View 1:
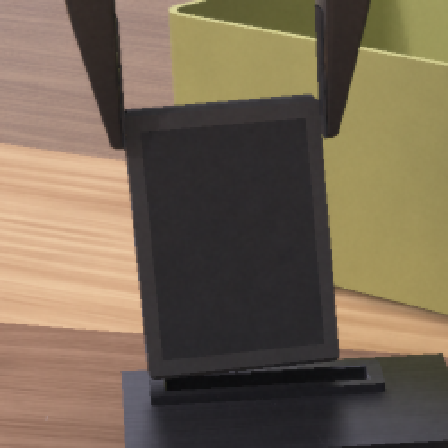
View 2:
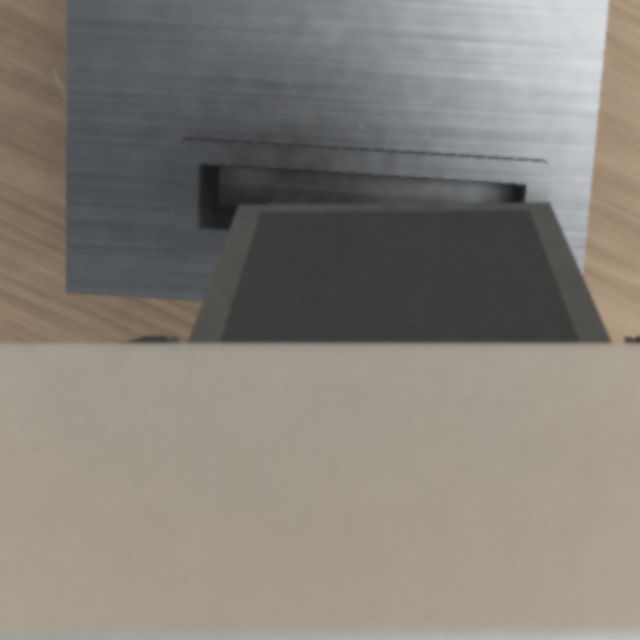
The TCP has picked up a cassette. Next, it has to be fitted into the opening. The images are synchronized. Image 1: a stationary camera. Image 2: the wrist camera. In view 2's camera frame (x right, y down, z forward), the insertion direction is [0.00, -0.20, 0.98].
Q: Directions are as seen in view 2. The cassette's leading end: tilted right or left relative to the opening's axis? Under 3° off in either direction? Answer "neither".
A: neither

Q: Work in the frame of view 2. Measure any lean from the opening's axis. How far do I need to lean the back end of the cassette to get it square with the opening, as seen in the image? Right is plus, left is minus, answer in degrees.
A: -1.6°

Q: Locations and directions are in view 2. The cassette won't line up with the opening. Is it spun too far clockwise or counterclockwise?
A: It's spun 3.7° too far counterclockwise.

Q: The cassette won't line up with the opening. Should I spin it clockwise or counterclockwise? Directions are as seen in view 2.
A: Spin it 3.7° clockwise.

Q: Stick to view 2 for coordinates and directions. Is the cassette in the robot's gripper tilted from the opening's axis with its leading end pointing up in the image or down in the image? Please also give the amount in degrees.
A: 7.1° up

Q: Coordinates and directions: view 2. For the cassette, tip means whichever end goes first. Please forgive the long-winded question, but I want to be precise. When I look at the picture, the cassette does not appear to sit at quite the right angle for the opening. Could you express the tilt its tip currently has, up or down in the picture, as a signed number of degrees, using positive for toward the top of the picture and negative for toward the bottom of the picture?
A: +7.1°

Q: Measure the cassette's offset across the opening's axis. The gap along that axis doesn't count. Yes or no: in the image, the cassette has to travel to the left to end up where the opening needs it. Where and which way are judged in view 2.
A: Yes

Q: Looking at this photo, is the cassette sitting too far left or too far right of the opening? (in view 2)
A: It's sitting too far right.

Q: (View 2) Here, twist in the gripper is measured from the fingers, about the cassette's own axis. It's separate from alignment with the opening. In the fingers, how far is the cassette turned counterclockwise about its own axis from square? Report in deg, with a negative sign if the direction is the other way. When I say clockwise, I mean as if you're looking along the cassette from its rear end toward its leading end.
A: -0.1

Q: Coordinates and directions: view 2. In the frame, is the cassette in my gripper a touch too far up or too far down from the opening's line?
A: down

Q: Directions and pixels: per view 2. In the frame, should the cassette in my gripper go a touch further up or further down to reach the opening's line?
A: up
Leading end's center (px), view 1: (244, 368)
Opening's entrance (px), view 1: (266, 377)
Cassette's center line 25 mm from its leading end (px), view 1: (235, 271)
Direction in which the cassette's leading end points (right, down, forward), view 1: [0.05, 0.96, 0.27]
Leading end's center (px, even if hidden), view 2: (395, 223)
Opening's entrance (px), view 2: (361, 207)
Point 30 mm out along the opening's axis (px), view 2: (350, 249)
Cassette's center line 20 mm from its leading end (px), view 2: (396, 269)
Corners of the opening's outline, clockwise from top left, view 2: (201, 165), (524, 186), (519, 248), (199, 228)
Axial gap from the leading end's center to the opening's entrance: 2.2 mm
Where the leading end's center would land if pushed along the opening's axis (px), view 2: (395, 220)
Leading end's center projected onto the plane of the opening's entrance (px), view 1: (244, 376)

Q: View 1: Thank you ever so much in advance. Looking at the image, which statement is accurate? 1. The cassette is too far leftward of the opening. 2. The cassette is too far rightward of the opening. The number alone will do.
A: 1

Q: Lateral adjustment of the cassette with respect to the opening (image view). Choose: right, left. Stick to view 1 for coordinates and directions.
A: Right
